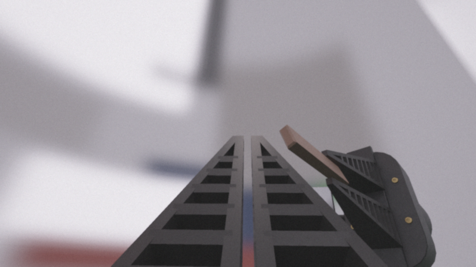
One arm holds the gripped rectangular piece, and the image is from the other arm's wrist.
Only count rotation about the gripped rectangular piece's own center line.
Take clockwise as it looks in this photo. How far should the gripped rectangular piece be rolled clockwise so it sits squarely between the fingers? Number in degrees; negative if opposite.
20
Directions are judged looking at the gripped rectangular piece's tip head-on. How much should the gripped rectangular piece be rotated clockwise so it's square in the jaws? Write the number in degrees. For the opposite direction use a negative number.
20
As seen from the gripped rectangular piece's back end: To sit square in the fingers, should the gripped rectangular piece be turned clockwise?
No
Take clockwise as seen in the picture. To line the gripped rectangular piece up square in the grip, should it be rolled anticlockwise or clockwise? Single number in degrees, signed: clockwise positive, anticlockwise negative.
20
